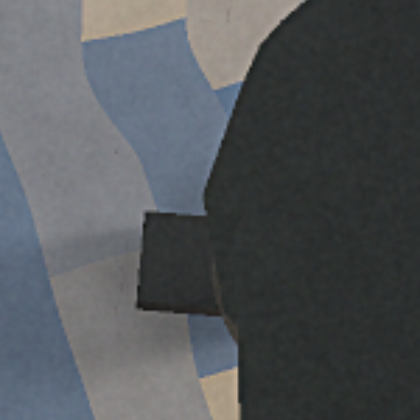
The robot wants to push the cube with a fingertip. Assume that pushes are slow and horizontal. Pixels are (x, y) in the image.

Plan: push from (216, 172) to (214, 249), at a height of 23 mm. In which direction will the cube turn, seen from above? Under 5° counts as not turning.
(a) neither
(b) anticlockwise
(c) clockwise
c
